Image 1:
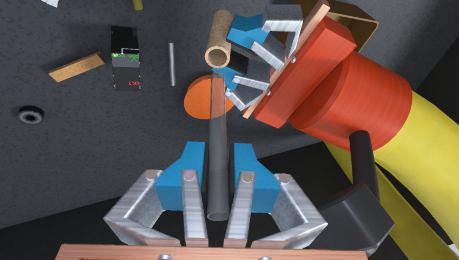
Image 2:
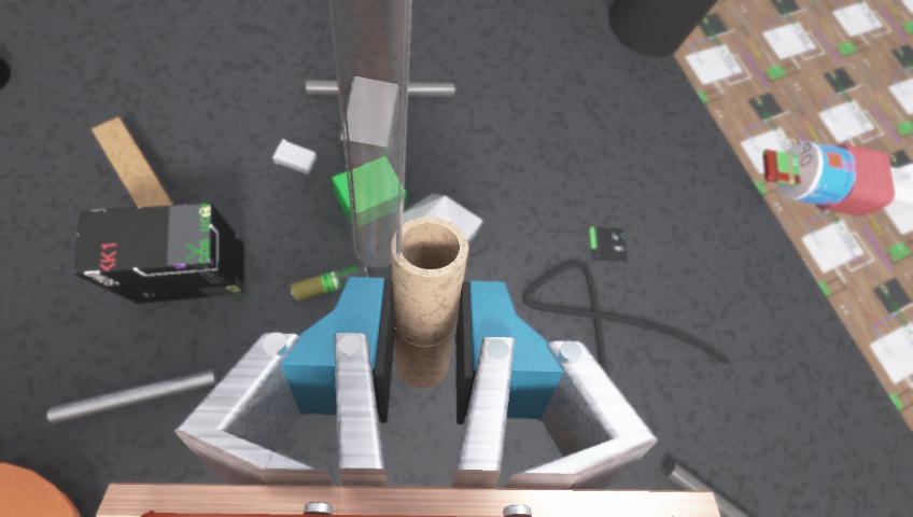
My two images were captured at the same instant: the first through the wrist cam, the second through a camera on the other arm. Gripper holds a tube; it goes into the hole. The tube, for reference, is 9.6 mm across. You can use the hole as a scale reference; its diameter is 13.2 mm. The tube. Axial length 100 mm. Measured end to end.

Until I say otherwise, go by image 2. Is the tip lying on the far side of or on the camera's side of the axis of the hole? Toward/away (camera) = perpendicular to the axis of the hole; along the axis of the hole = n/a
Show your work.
Image 2: tip at (378, 247), hole at (429, 245)
Image 1: tip at (217, 76), hole at (217, 57)
Let g be the gap along the axis, d the offset away from image 2's camera, and s the offset to the right in image 2
s ≈ -11.0 mm
In image 2 it looks -1.2 mm out along the axis: 0.63 g + 0.77 d + 0.06 s = -1.2
In image 1 it looks 2.3 mm across the axis (right is positive): -0.98 d + 0.19 s = 2.3
Solving: g = 4.6 mm, d = -4.5 mm
So: Camera's side
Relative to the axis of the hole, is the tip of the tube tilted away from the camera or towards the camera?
Away
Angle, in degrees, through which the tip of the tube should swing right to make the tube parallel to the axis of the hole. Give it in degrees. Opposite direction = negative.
2
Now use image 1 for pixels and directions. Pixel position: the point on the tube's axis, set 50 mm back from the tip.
(218, 129)
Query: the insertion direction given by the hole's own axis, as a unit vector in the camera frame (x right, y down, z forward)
[0.06, -0.73, 0.68]
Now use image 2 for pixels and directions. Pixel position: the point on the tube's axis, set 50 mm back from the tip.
(371, 15)
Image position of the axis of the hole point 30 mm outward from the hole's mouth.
(437, 136)
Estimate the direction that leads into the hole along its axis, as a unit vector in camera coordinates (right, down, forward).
[-0.08, 0.62, 0.78]
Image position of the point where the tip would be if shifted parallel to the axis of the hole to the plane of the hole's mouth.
(378, 261)
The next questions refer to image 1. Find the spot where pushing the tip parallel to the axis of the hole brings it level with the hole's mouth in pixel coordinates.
(218, 72)
